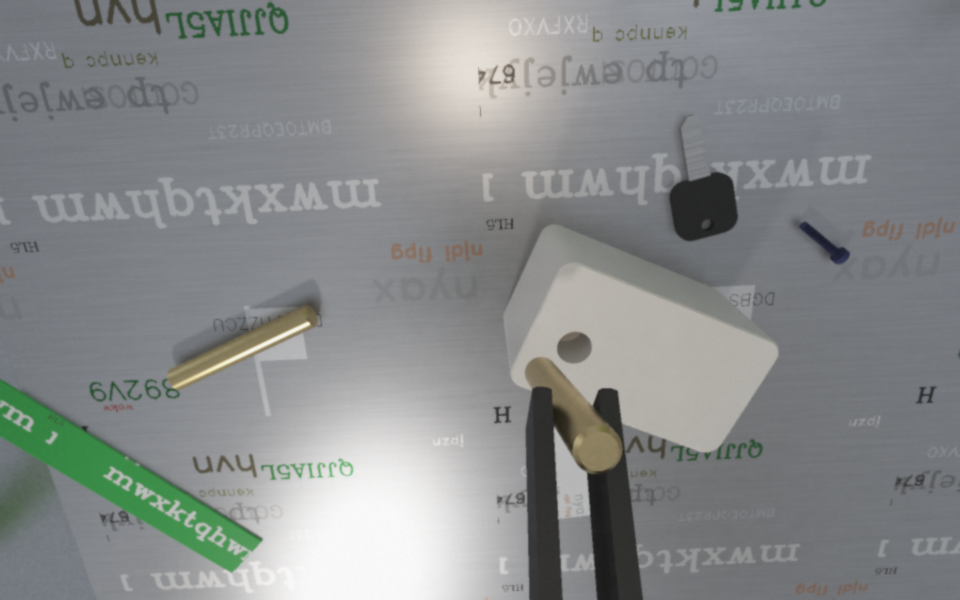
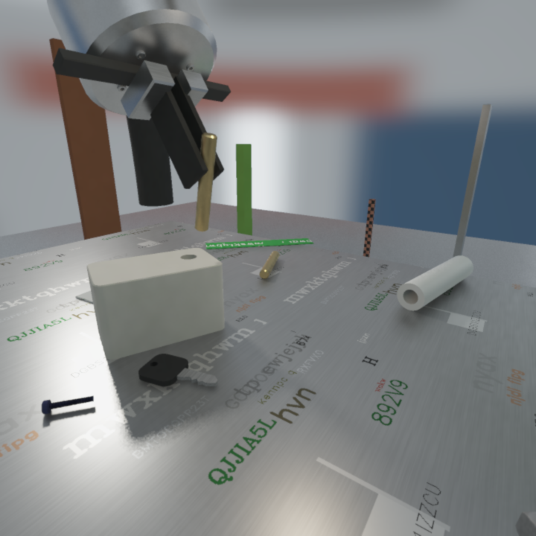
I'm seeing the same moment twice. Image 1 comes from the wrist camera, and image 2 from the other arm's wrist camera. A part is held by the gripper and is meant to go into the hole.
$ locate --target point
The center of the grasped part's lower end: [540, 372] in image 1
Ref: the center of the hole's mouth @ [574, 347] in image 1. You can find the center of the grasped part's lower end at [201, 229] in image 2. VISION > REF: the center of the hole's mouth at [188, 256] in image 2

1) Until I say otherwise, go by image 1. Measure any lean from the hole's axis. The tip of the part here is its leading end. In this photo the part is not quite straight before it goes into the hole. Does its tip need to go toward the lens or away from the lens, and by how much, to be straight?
Toward the lens, 13°
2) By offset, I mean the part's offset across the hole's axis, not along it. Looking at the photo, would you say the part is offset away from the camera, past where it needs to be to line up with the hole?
No
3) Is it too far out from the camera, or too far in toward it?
Too far in toward the camera, 4 mm.
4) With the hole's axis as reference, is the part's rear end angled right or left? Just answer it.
right
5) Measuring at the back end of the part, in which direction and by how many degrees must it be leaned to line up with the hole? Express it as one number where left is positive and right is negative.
+7°
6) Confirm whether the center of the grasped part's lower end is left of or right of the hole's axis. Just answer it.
left
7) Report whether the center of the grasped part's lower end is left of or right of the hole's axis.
left
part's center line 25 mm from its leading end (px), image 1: [559, 398]
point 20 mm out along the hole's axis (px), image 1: [587, 382]
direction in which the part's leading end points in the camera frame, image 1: [-0.07, -0.11, 0.99]
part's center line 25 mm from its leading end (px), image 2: [204, 191]
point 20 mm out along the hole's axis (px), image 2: [186, 225]
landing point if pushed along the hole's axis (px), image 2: [202, 252]
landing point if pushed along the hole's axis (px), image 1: [534, 346]
